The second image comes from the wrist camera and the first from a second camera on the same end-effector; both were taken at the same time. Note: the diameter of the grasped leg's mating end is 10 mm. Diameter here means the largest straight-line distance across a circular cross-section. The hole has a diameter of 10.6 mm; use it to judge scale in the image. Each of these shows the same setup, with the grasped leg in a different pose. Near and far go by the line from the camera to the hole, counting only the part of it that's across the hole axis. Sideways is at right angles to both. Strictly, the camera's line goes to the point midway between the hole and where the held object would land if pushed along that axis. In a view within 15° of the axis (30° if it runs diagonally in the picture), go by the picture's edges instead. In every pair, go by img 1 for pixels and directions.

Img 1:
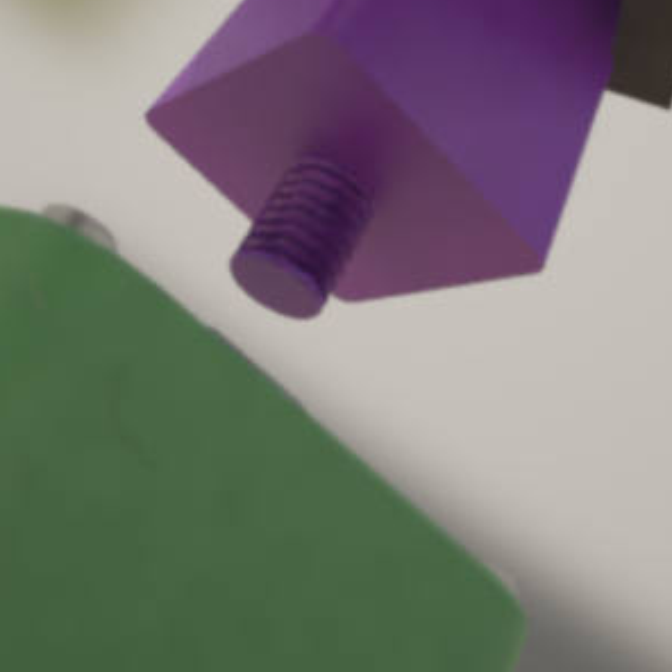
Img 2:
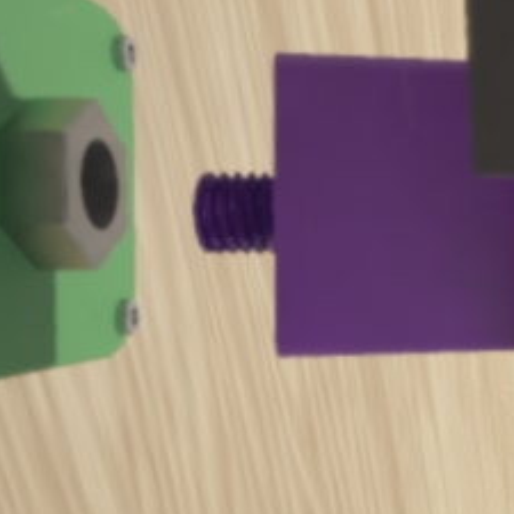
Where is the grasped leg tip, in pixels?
[273, 289]

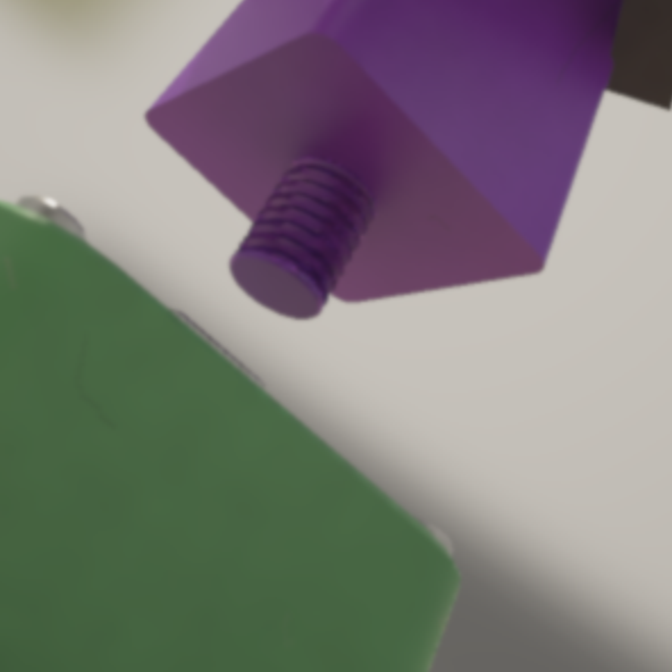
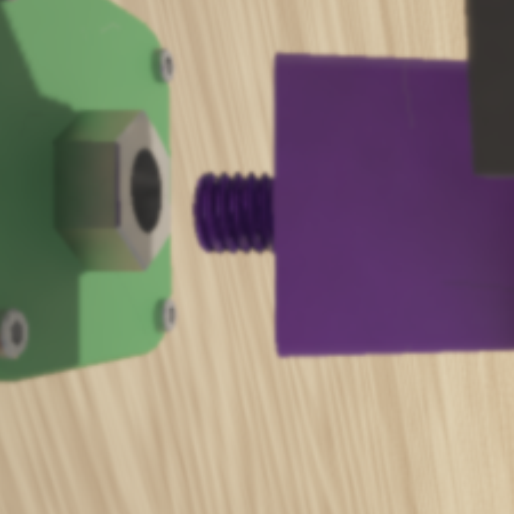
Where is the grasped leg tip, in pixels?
[273, 289]

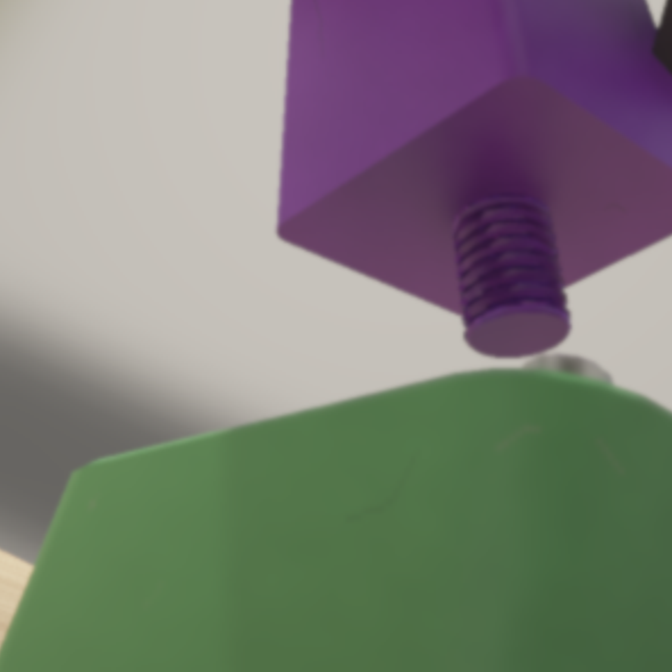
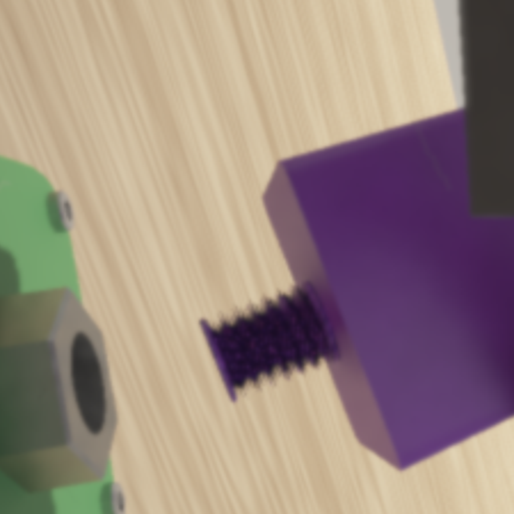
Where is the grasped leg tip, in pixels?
[518, 336]

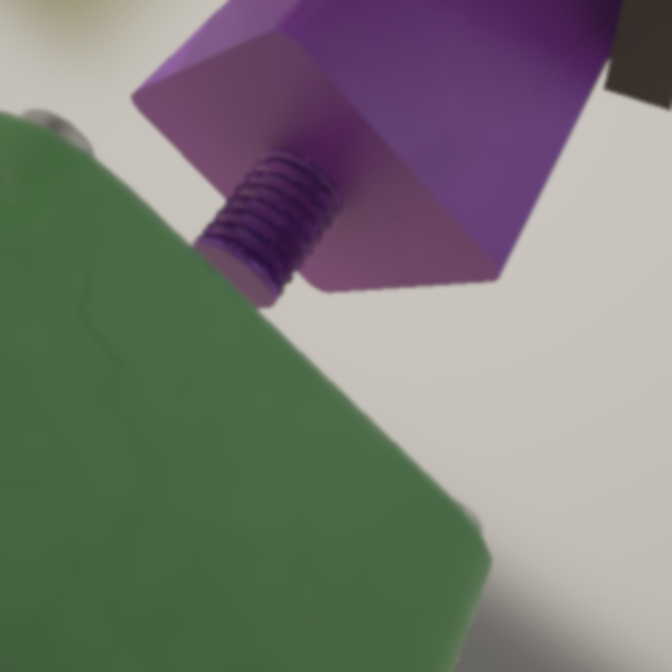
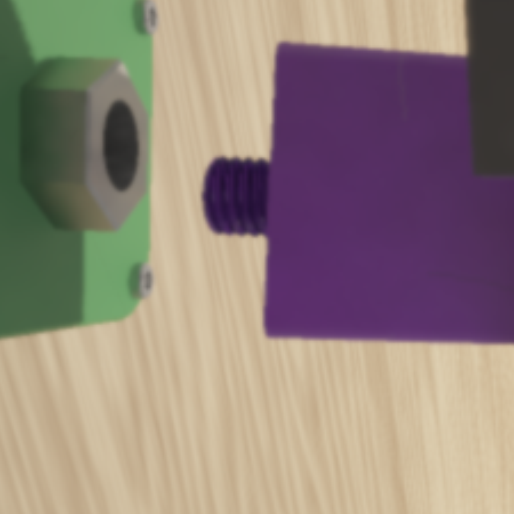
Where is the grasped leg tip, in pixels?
[231, 277]

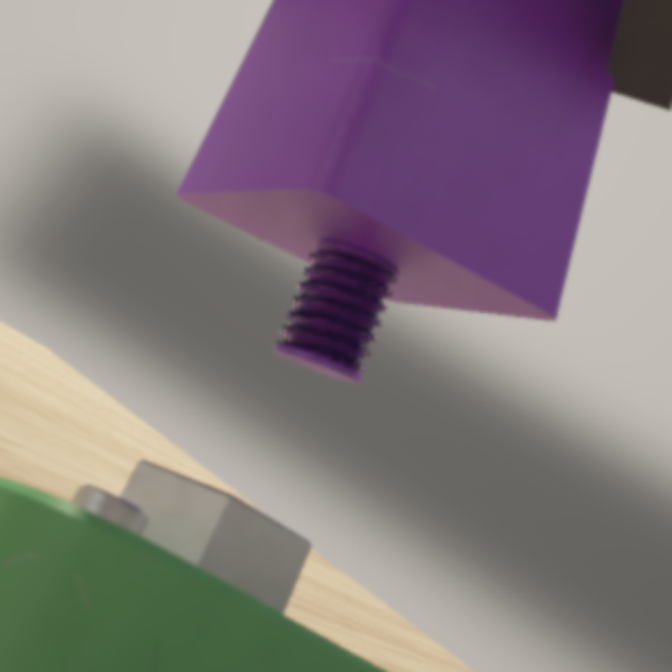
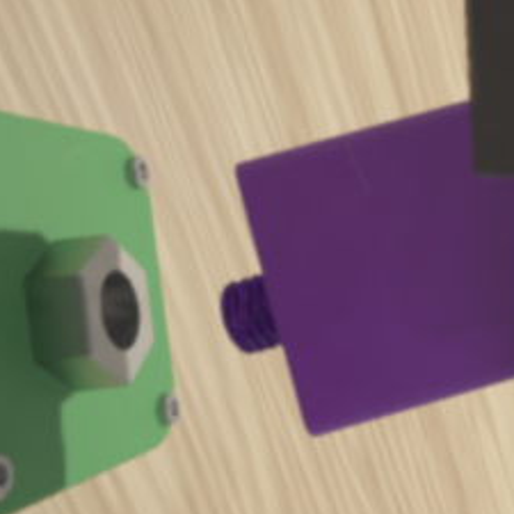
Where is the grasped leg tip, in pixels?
[316, 367]
